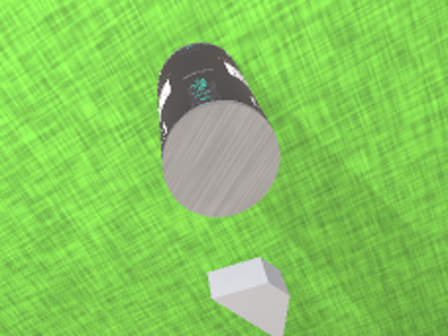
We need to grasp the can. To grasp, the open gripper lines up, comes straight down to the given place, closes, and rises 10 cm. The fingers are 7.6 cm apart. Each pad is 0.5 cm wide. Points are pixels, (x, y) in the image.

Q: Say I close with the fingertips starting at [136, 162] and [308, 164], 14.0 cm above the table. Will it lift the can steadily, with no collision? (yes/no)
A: no
